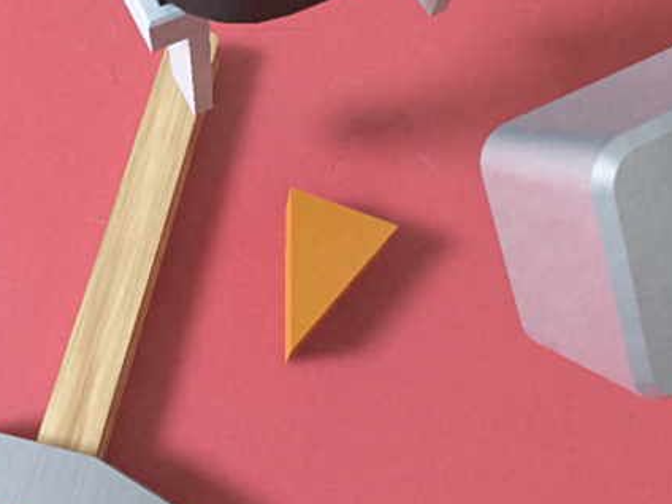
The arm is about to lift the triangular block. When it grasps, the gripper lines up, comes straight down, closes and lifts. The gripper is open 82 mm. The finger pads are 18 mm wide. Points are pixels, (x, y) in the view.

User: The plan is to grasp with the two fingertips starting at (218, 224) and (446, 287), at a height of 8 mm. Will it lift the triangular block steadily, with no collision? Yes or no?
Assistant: Yes
